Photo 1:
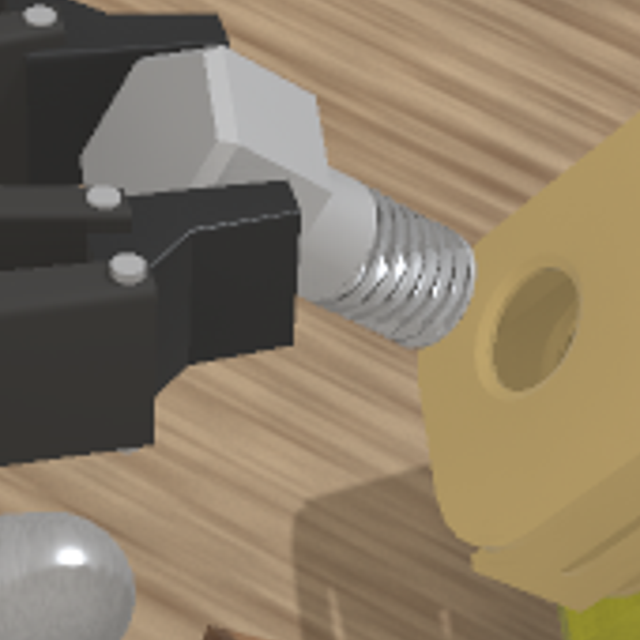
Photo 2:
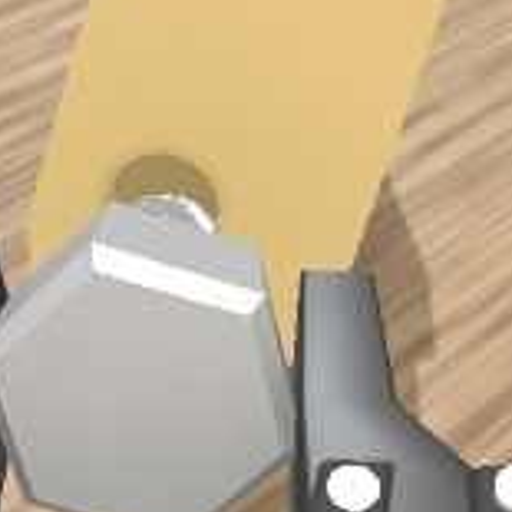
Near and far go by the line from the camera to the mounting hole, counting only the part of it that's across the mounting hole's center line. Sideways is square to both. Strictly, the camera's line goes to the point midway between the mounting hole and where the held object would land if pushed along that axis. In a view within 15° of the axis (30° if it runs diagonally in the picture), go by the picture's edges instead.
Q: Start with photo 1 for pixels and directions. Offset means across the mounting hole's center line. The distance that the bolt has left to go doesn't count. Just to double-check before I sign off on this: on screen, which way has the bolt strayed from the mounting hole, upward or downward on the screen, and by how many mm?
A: Downward, 1.3 mm
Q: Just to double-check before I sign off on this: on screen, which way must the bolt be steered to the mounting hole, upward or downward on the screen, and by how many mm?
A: Upward, 1.3 mm
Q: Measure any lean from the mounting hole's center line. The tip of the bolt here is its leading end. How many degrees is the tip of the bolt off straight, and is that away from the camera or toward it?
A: 4°, away from the camera
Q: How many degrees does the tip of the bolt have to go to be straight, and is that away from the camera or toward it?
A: 4°, toward the camera
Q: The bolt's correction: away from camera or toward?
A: Away from the camera.
